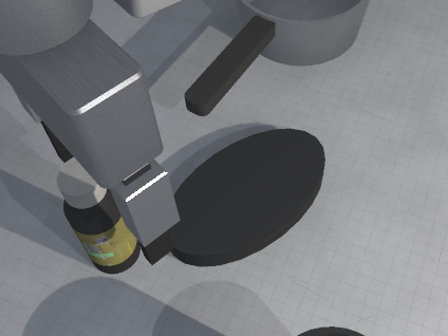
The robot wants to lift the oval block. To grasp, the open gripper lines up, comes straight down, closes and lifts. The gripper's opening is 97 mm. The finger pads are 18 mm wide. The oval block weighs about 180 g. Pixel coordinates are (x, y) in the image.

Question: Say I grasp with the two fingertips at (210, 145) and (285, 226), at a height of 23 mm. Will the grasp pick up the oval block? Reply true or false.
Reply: false
